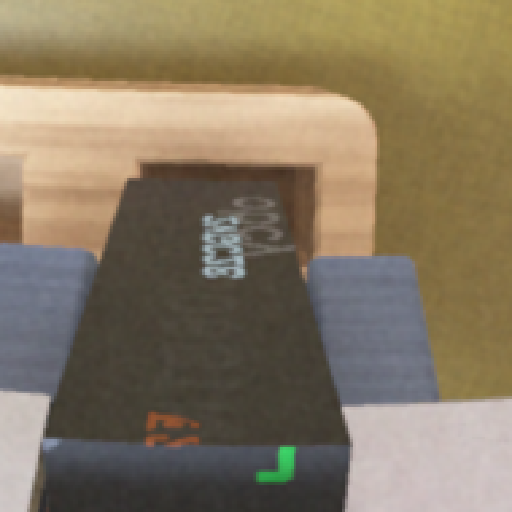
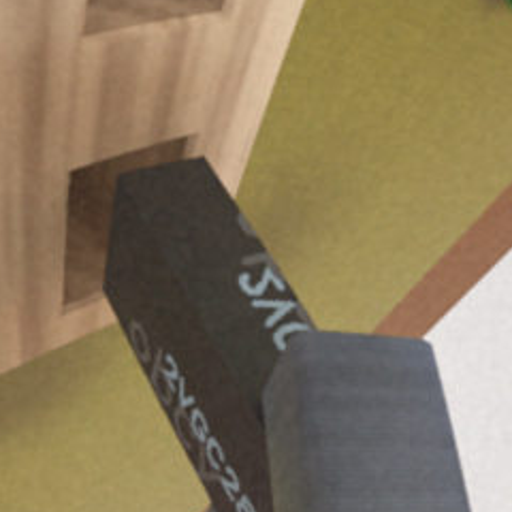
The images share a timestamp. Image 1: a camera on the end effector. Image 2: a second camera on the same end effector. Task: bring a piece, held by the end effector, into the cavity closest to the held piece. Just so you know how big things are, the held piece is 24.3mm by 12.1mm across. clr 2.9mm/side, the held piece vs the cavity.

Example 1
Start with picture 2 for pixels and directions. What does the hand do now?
Swing the piece's rear end 6° right and 3° away from the camera, pivoting on its tip. Move the piece 3.3 mm left and 3.4 mm away from the camera. Then slide it straight in.

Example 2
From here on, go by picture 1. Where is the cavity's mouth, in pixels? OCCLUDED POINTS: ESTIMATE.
[227, 217]

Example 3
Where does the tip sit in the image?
[200, 214]

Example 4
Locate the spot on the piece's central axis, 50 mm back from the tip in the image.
[198, 348]

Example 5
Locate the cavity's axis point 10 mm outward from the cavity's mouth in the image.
[229, 229]

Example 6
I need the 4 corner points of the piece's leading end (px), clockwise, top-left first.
[127, 177], [275, 181], [272, 249], [126, 246]

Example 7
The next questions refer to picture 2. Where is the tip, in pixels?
[148, 226]

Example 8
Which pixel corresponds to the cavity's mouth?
[122, 230]

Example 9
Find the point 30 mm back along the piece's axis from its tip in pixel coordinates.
[249, 404]

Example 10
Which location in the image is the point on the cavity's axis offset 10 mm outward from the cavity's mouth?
[157, 278]

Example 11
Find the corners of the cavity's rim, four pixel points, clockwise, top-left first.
[73, 174], [192, 138], [159, 272], [64, 311]

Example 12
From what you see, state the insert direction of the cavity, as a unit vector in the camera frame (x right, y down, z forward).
[-0.57, -0.79, 0.23]

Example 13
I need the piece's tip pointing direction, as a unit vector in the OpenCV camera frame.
[-0.47, -0.84, 0.28]

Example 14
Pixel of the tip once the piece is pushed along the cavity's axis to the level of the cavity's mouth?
[133, 206]

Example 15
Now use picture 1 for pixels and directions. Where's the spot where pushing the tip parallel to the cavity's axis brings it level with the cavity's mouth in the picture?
[200, 209]

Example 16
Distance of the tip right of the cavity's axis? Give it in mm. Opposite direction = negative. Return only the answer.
-4.6

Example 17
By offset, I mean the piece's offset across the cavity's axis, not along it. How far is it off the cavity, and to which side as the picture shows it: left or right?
4.6 mm to the left
